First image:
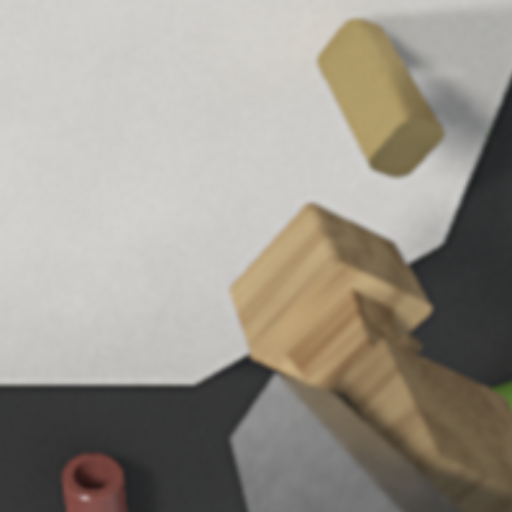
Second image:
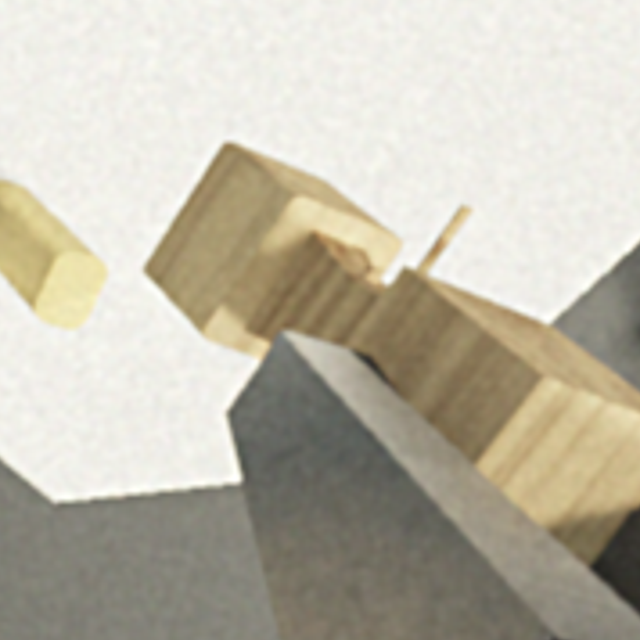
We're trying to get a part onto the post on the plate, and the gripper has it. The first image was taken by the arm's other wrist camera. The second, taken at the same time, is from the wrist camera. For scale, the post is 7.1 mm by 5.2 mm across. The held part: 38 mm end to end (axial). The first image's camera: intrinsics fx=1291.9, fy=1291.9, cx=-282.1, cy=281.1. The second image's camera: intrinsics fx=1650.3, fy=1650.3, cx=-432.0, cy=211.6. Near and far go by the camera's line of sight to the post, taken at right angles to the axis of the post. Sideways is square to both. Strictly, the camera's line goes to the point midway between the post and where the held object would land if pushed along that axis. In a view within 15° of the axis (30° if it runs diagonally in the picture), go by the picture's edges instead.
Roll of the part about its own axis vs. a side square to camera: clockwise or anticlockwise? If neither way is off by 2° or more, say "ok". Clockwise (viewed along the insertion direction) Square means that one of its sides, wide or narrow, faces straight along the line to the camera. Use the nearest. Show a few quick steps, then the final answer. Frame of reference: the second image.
Across its leading end, its midline runs from (189, 291) to (277, 157)
Square to the camera, that would run from (172, 281) to (293, 167)
So it's rolled about 17° anticlockwise
Answer: Anticlockwise
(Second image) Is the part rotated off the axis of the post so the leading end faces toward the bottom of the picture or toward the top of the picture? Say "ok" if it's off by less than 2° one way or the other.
Up
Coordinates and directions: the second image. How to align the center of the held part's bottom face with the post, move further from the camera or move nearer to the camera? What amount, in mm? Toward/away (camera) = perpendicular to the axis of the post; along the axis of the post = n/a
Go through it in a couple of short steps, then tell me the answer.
The second image: leading end at (232, 225), post at (72, 291)
The first image: leading end at (310, 266), post at (406, 149)
Let g be the gap along the axis, d the offset away from the second image's camera, and s the offset downward in the second image
s ≈ -12.8 mm
In the second image it looks 4.3 mm out along the axis: 0.53 g + 0.85 d + 0.07 s = 4.3
In the first image it looks 6.6 mm out along the axis: 0.68 g - 0.73 d - 0.12 s = 6.6
Solving: g = 8.4 mm, d = 0.9 mm
Answer: 0.9 mm nearer
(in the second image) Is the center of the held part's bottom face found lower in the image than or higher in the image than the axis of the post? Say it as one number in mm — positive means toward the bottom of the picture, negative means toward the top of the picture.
-12.8
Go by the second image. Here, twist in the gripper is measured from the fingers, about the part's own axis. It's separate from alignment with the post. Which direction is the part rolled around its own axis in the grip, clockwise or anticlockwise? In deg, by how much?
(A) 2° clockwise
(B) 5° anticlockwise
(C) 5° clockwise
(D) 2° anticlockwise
C
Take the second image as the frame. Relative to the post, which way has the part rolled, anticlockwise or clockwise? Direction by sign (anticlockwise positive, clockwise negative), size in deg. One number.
-5
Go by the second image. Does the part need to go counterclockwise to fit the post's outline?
Yes
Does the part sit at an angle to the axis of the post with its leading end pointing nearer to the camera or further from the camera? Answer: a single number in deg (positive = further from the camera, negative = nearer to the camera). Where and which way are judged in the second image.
-6
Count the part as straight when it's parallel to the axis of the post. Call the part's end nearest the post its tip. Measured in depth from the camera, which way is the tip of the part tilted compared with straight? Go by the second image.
Toward the camera
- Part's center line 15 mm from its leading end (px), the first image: (351, 360)
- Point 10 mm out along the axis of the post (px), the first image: (440, 211)
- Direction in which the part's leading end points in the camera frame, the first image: [0.11, -0.59, 0.80]
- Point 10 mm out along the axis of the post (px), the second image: (118, 340)
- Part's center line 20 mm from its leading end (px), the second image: (374, 354)
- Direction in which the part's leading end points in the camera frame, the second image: [-0.14, -0.44, 0.89]
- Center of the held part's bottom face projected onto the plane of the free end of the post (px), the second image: (186, 190)
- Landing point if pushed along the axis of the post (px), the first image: (288, 214)
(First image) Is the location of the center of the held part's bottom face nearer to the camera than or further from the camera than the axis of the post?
Further
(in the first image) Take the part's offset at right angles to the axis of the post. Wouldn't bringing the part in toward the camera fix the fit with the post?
Yes
